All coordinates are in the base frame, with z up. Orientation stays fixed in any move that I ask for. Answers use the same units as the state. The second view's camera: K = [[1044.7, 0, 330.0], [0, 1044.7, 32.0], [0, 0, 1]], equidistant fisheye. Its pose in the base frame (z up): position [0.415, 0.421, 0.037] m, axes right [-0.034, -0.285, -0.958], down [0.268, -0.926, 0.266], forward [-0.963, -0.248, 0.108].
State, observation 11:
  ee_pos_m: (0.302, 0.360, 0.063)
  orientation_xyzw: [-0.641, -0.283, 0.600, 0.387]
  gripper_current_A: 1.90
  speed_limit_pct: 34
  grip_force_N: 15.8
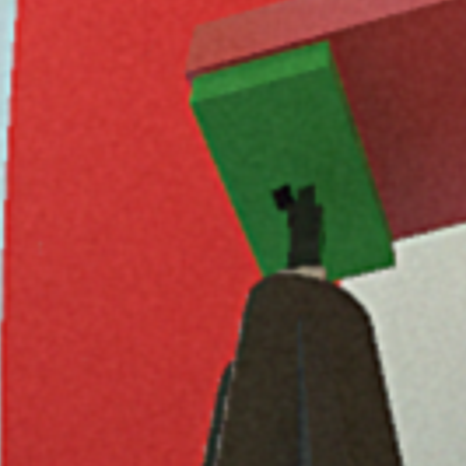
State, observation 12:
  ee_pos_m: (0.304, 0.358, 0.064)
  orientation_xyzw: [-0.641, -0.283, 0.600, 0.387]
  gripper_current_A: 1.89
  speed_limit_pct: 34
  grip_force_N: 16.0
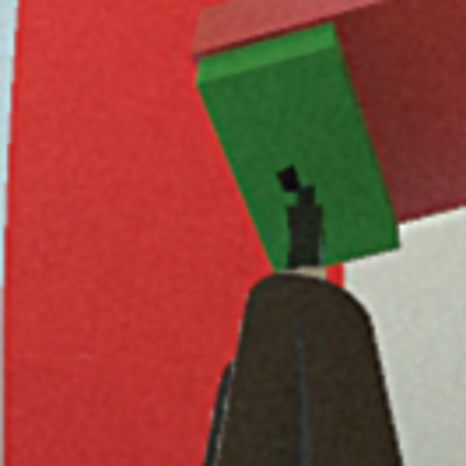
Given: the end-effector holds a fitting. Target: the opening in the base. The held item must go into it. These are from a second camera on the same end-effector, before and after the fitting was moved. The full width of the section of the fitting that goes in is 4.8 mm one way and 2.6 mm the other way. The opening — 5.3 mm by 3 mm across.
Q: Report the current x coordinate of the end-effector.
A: 0.304
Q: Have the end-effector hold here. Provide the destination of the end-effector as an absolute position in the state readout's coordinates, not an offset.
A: (0.304, 0.358, 0.064)
